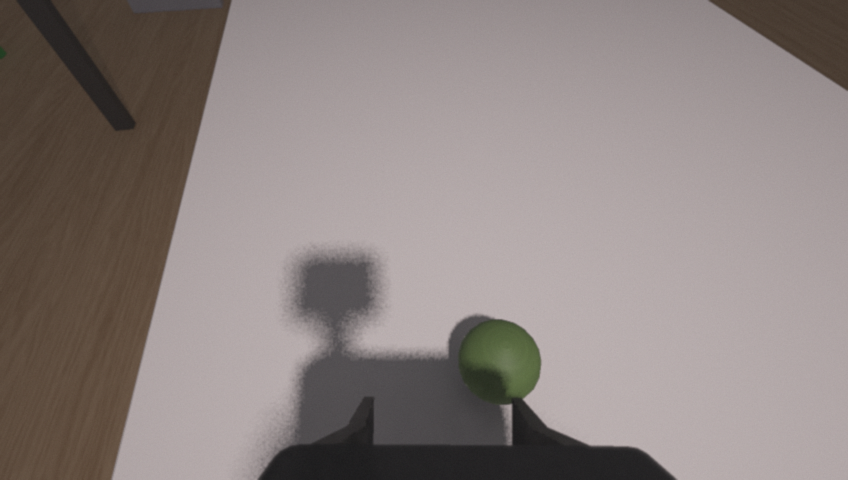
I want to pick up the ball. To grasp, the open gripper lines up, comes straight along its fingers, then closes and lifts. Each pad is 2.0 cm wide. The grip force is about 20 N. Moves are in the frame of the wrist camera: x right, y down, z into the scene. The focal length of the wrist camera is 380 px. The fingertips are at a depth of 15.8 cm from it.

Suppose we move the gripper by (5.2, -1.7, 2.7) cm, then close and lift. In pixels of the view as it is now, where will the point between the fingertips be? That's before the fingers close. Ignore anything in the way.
(546, 359)

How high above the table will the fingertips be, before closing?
3.2 cm

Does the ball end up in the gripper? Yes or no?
No
